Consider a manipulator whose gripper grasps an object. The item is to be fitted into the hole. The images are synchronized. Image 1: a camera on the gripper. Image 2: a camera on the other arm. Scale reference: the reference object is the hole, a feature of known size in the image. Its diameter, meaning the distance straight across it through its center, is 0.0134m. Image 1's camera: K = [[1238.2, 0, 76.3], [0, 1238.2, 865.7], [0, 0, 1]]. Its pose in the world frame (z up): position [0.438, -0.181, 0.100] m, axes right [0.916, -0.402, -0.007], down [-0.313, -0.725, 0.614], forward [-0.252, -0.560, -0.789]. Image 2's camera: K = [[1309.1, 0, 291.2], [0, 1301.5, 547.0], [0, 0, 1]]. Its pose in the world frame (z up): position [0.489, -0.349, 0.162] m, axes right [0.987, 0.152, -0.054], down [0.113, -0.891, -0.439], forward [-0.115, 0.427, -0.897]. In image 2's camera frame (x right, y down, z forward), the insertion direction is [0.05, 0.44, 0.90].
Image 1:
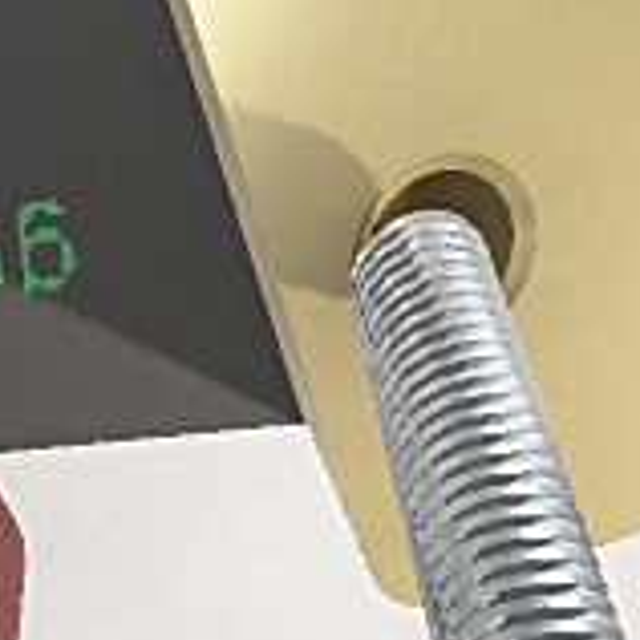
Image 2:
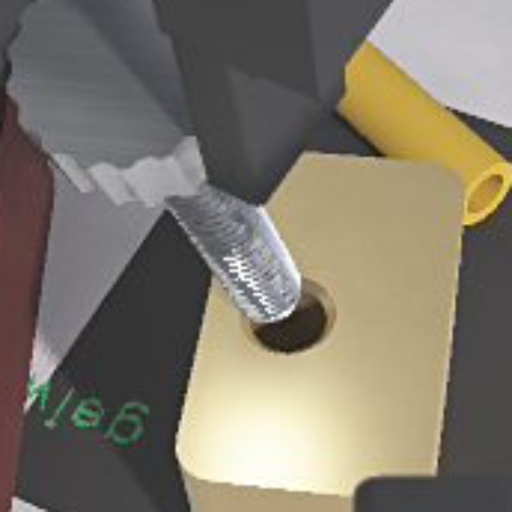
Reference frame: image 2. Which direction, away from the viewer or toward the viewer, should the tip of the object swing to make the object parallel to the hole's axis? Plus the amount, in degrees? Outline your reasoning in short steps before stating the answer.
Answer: Tip at (268, 291)
50 mm back along its center line: (185, 155)
If it were straight, that would be at (242, 64)
The difference has a component of 70.5 px toward the viewer
At about 5.55 px/mm, that's 70.5 / 5.55 = 12.7 mm
Its tail end leans asin(12.7 / 50) = 15° that way, so its tip points away from the viewer
Final answer: 15° toward
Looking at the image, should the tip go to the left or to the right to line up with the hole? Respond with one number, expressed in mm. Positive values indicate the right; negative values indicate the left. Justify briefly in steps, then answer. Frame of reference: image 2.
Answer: Tip at (268, 291), hole at (288, 314)
Gap along the axis ≈ 4.8 mm
Pushed straight in, it lands at (270, 308)
Its miss has a component of 17.0 px to the left
Scale that way ≈ 5.81 px/mm
Offset = 17.0 / 5.81 = 2.9 mm
Final answer: 2.9
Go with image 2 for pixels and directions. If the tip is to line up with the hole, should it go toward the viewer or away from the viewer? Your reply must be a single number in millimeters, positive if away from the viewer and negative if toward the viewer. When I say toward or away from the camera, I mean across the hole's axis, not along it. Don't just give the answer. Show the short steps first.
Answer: Image 2: tip at (268, 291), hole at (288, 314)
Image 1: tip at (416, 274), hole at (442, 256)
Let g be the gap along the axis, d the offset away from image 2's camera, and s the offset to the right in image 2
s ≈ -2.9 mm
In image 2 it looks 4.2 mm out along the axis: 0.59 g + 0.81 d + 0.01 s = 4.2
In image 1 it looks -0.7 mm out along the axis: 0.32 g - 0.92 d + 0.24 s = -0.7
Solving: g = 4.8 mm, d = 1.7 mm
Final answer: -1.7
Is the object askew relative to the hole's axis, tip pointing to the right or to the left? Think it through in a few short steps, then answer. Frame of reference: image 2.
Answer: Tip at (268, 291)
50 mm back along its center line: (185, 155)
If it were straight, that would be at (242, 64)
The difference has a component of 64.9 px to the left
At about 7.48 px/mm, that's 64.9 / 7.48 = 8.7 mm
Its tail end leans asin(8.7 / 50) = 10° that way, so its tip points to the right
Final answer: Right
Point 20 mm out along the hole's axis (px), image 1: (501, 314)
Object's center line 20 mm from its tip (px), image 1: (458, 416)
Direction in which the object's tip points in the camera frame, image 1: [-0.01, -0.83, 0.56]
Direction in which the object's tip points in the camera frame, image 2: [0.20, 0.17, 0.96]
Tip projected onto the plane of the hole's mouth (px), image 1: (405, 261)
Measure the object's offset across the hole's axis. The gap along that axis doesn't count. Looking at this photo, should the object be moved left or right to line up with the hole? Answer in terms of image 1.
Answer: It should be moved right.
